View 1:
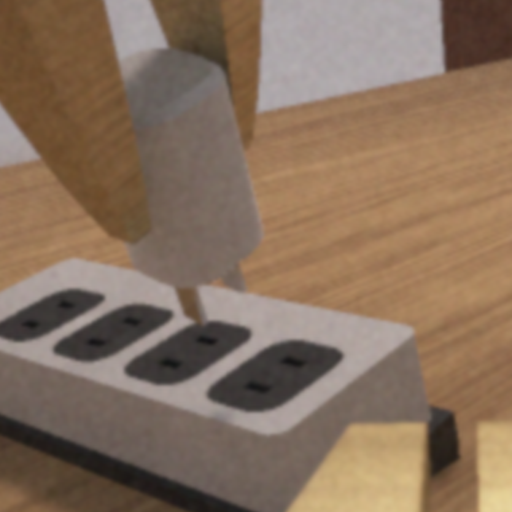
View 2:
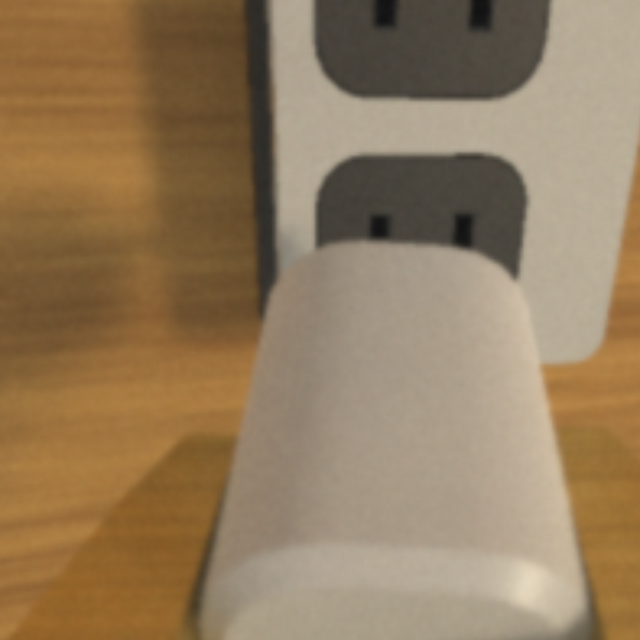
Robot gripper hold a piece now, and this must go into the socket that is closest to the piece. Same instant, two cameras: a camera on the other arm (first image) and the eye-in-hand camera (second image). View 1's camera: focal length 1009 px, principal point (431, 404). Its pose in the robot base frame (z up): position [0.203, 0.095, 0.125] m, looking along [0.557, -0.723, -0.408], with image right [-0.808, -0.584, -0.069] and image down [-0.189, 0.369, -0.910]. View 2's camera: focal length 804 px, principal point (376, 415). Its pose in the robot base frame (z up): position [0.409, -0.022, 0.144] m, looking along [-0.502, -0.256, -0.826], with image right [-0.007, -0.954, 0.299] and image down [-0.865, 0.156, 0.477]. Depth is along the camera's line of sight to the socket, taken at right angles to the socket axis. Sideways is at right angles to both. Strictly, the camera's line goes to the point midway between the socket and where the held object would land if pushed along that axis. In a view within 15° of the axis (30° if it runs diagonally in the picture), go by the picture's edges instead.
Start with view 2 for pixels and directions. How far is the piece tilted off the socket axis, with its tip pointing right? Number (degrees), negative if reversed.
14
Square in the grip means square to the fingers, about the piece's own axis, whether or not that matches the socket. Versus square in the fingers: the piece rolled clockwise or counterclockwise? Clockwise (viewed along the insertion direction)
clockwise
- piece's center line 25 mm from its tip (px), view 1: (188, 214)
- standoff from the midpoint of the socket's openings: 22.0 mm
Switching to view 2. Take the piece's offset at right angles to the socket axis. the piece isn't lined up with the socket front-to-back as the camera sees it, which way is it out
forward, toward the camera
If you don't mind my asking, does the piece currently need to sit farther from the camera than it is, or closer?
farther
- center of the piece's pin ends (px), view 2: (395, 264)
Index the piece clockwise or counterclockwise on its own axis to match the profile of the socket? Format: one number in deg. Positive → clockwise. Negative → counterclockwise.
-1
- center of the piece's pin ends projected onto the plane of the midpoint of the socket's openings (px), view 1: (241, 386)
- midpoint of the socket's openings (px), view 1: (275, 373)
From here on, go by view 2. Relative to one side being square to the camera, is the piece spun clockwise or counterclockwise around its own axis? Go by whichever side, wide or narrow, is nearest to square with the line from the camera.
clockwise
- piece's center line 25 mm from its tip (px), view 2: (394, 397)
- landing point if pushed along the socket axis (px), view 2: (371, 214)
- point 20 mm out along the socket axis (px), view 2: (450, 288)
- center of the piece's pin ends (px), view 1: (216, 304)
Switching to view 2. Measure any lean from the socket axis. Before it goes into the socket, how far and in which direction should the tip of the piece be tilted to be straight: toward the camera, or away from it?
6° away from the camera
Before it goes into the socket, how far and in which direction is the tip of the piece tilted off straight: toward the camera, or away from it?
6° toward the camera
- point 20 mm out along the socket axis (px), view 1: (254, 300)
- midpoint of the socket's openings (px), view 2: (421, 241)
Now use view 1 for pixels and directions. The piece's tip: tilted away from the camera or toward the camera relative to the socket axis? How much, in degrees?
away, 15°
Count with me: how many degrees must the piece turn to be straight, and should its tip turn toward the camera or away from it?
15 degrees, toward the camera.
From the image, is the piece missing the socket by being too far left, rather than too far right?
Yes
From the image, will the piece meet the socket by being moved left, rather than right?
No
